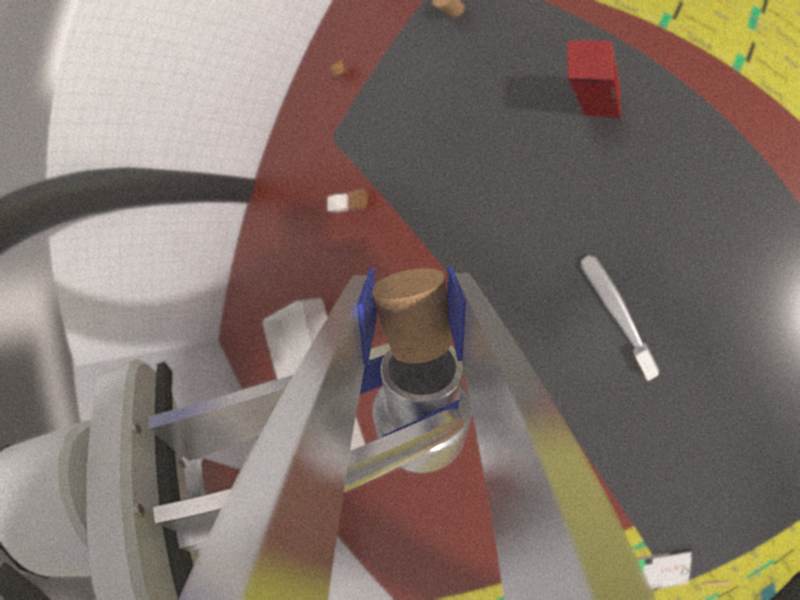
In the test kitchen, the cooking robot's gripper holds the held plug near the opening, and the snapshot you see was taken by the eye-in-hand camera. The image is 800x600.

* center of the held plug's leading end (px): [421, 345]
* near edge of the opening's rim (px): [422, 395]
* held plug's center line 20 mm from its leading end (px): [410, 295]
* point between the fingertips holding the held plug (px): [411, 292]
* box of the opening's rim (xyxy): [388, 340, 456, 395]
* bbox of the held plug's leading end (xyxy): [391, 329, 451, 363]
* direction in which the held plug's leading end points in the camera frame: [0.22, 0.90, 0.38]
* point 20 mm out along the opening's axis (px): [422, 329]
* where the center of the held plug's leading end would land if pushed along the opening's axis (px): [421, 352]
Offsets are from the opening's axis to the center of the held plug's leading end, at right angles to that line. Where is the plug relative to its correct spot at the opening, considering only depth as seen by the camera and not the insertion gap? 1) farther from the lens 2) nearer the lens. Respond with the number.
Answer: 1
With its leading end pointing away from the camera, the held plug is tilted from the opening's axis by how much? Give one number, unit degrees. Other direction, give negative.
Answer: -19
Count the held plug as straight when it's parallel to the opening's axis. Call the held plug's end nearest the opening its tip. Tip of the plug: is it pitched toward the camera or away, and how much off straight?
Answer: Toward, 19°
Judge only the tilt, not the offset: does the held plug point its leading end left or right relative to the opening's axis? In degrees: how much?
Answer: right, 10°
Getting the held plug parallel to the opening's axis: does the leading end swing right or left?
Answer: left
